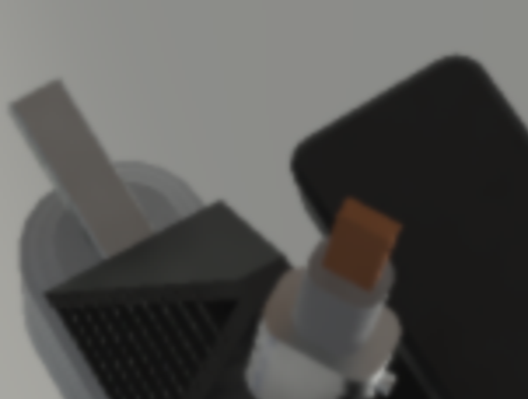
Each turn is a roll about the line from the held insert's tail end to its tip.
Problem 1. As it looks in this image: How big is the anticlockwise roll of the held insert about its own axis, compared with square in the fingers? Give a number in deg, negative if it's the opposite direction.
30

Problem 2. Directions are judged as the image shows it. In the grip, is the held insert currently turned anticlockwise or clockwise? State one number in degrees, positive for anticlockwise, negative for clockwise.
30

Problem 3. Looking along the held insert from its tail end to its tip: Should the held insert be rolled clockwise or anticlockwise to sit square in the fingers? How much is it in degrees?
Anticlockwise, 30°

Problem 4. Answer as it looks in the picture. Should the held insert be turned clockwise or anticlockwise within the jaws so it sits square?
Clockwise
